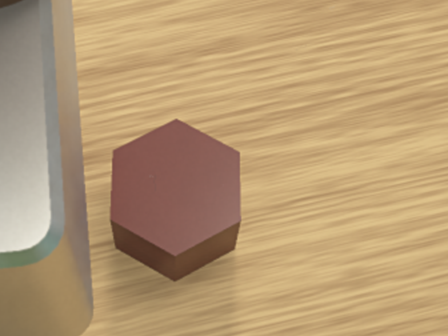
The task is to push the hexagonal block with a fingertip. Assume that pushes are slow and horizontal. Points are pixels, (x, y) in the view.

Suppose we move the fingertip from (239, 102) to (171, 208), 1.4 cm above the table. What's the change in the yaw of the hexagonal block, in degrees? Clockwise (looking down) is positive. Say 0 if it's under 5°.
0

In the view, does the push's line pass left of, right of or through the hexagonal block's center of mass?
Through it

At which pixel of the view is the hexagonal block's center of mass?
(175, 201)

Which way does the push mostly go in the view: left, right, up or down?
down
